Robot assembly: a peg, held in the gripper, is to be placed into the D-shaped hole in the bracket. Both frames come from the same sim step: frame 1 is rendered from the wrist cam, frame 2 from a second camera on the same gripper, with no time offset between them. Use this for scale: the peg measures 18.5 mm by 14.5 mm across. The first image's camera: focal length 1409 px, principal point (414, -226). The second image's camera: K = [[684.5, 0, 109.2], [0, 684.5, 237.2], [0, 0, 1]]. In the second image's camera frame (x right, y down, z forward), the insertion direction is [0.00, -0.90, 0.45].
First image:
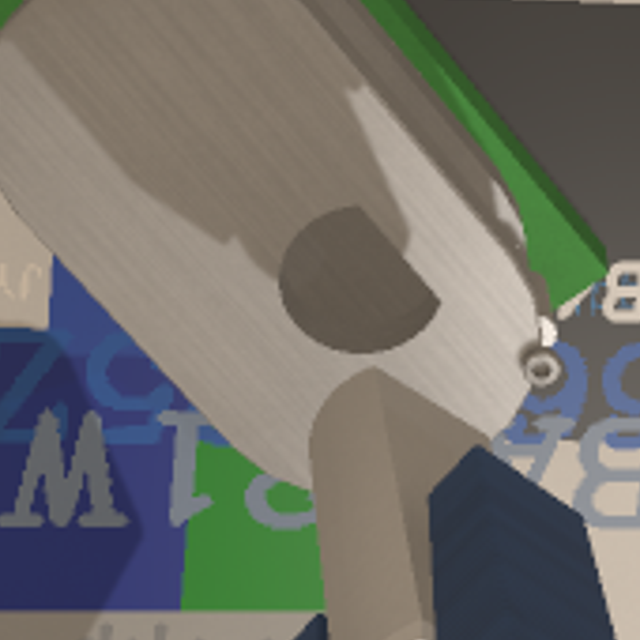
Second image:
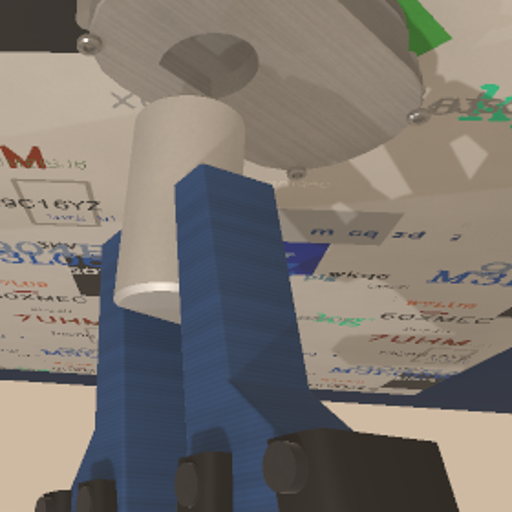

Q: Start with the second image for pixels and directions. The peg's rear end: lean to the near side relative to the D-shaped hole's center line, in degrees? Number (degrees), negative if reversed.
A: 0
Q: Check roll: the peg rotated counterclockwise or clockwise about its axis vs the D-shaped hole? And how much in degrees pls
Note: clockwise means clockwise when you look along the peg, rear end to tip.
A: Counterclockwise, 14°
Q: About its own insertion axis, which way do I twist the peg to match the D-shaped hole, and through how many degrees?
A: Clockwise, through 14 degrees.
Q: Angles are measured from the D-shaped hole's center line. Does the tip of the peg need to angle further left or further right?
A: Further left
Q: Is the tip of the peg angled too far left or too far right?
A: Too far right
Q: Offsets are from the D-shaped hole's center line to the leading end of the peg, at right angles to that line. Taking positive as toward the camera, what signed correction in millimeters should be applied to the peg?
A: -6.5 mm
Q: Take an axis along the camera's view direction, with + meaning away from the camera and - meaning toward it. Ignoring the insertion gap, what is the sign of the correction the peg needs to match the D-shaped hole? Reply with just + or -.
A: +
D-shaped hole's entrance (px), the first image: (362, 280)
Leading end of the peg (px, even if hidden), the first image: (398, 433)
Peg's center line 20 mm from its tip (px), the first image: (429, 586)
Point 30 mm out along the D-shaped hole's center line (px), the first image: (360, 470)
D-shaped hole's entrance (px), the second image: (208, 68)
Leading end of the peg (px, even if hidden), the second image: (189, 124)
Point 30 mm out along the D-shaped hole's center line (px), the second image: (219, 209)
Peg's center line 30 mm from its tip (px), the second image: (176, 290)
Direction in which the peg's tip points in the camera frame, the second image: [0.12, -0.90, 0.42]
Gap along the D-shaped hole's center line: 16.9 mm
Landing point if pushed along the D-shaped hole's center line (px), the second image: (184, 47)
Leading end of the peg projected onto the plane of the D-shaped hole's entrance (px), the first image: (395, 331)
